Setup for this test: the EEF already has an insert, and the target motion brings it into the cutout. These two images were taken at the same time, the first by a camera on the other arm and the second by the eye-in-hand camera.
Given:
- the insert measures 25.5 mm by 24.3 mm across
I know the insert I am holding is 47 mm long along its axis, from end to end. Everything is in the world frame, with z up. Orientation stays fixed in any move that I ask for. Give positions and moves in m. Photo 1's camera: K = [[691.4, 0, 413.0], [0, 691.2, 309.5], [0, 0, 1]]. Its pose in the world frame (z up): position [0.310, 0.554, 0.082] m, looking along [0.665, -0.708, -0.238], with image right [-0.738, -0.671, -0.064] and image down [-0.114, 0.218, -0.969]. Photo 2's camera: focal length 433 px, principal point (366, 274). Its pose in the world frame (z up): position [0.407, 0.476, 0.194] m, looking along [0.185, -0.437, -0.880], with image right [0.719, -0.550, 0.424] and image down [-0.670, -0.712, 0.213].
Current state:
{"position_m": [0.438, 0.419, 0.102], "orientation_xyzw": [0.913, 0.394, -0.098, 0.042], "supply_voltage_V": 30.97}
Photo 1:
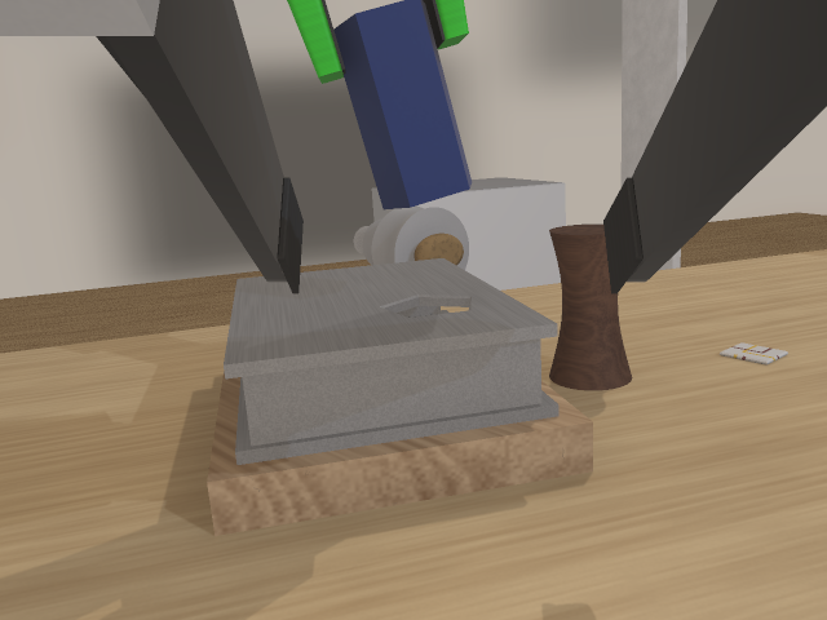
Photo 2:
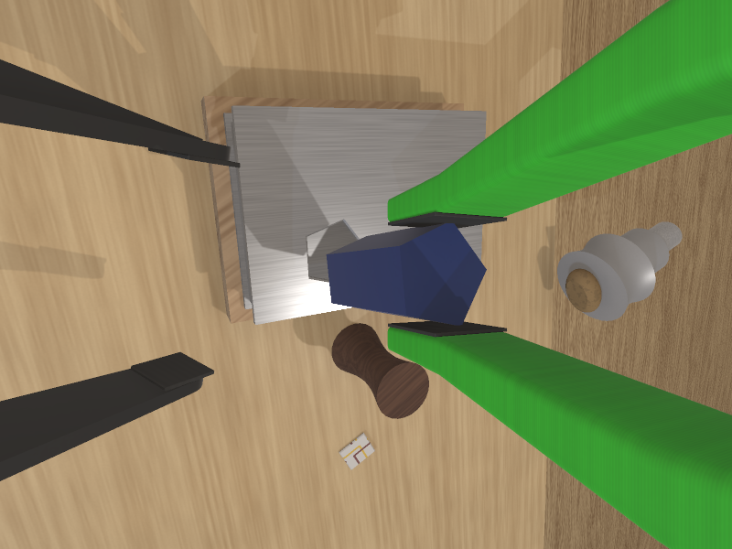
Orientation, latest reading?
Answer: [0.913, 0.394, -0.098, 0.042]

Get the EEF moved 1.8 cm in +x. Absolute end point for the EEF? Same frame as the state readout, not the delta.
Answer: [0.456, 0.419, 0.102]
